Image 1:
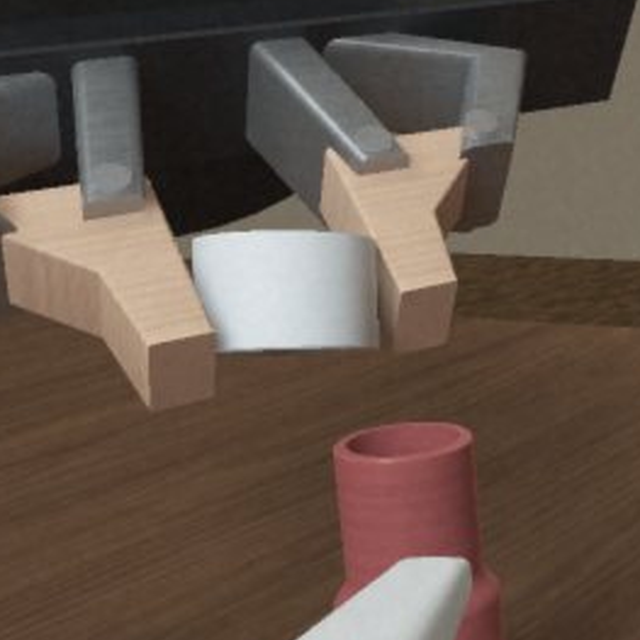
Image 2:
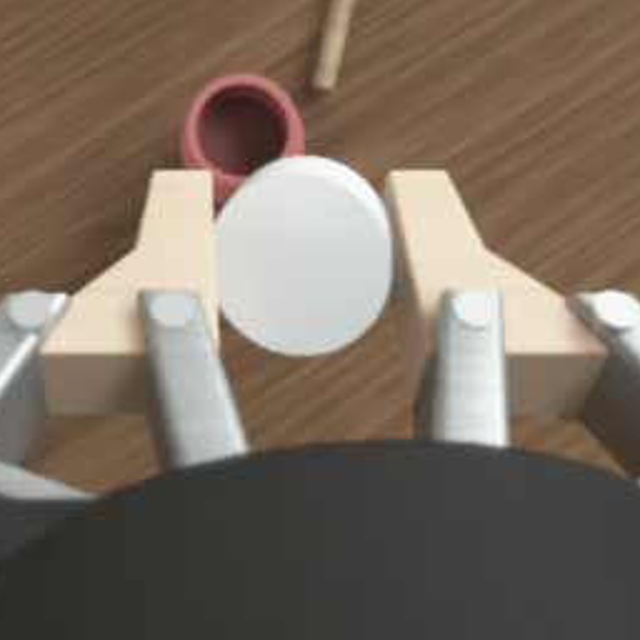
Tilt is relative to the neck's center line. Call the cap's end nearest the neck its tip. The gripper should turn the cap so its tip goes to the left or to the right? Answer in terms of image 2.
So the tip goes to the left.

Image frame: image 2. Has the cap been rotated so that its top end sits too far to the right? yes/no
no

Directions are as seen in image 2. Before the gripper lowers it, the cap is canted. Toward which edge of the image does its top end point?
Left

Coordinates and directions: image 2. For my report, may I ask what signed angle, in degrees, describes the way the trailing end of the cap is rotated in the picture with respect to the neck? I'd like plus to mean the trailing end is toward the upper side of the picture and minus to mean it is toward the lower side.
-12°

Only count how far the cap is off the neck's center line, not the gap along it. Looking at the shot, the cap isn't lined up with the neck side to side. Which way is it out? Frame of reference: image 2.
Right

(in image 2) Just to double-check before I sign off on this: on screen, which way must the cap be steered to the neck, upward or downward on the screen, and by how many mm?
Upward, 15.1 mm

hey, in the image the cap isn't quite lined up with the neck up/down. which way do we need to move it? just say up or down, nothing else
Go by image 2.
up

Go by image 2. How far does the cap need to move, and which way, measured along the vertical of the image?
15.1 mm toward the top
